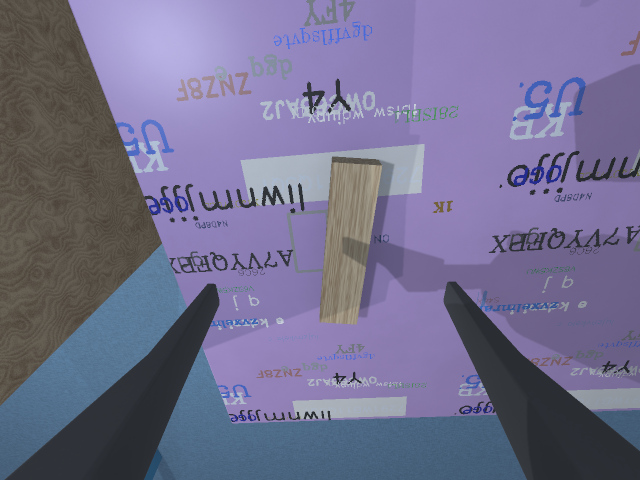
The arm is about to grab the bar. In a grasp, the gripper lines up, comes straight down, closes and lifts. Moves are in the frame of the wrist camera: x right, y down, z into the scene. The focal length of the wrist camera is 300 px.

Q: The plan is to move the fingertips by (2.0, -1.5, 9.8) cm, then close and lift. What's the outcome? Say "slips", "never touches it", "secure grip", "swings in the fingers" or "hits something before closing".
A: never touches it
